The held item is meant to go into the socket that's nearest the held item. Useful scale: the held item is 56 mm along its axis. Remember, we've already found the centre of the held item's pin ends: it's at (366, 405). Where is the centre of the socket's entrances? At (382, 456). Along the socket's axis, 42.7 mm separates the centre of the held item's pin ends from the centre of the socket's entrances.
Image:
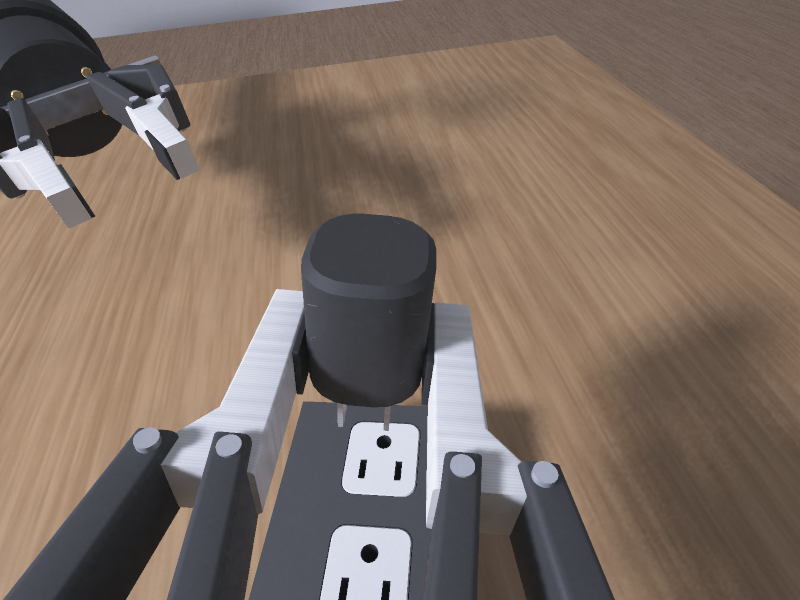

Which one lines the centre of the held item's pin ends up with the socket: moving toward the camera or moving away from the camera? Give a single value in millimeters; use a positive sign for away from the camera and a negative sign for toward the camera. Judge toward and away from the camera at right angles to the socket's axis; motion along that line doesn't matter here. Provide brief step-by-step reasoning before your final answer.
Tip at (366, 405), socket at (382, 456)
Gap along the axis ≈ 42.7 mm
Pushed straight in, it lands at (380, 476)
Its miss has a component of 18.8 px toward the camera
Scale that way ≈ 2.59 px/mm
Offset = 18.8 / 2.59 = 7.3 mm
Answer: 7.3
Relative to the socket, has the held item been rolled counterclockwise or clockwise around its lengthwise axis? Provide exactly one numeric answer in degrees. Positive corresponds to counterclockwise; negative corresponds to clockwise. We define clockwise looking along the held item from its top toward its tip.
2
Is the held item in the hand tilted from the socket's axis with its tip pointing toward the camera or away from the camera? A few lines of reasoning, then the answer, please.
If it were straight, the held item would be seen about 35° from end-on
It's seen about 38° from end-on
Its top leans 38 - 35 = 3° away from the camera, so its tip points toward the camera
Answer: Toward
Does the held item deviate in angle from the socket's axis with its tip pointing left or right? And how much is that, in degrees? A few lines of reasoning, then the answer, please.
Tip at (366, 405)
50 mm back along its center line: (370, 267)
If it were straight, that would be at (341, 276)
The difference has a component of 30.3 px right
At about 4.45 px/mm, that's 30.3 / 4.45 = 6.8 mm
Its top leans asin(6.8 / 50) = 8° that way, so its tip points left
Answer: Left, 8°
